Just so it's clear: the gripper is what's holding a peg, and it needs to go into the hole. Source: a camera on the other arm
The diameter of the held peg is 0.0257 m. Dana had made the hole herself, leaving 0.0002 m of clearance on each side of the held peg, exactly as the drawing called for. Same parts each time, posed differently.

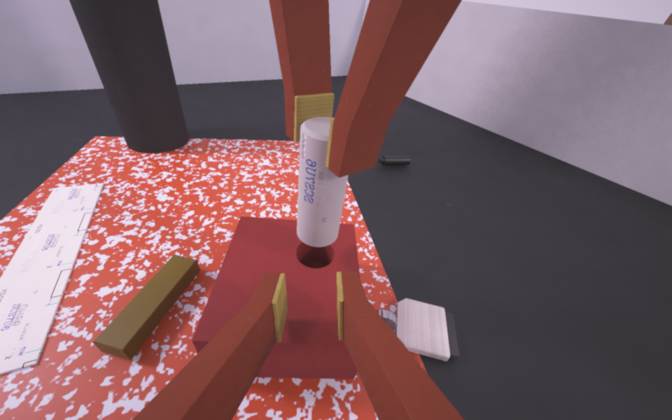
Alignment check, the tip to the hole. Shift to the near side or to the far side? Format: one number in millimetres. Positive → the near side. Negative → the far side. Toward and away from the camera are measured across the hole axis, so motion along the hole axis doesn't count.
+0.1
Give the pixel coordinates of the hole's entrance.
[315, 252]

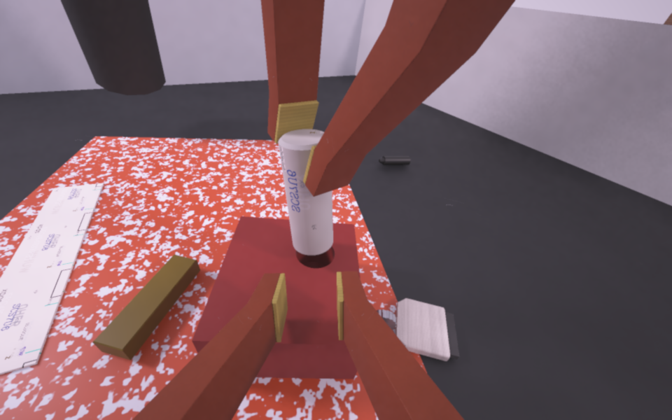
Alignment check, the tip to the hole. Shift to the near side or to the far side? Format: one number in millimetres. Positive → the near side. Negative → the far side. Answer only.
-1.0
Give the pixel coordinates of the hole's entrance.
[315, 252]

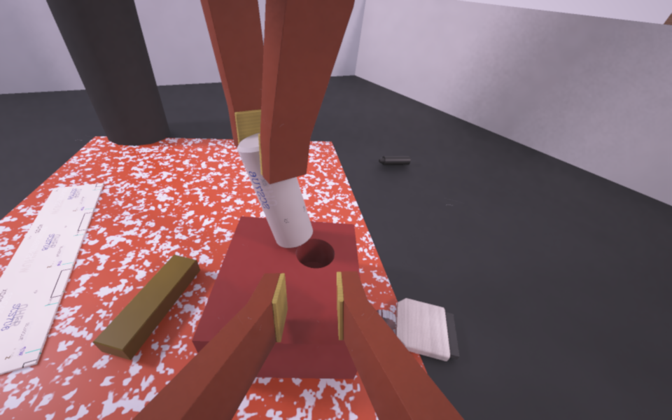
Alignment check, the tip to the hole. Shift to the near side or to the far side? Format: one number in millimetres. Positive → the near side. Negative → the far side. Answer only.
+10.3
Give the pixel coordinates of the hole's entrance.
[315, 252]
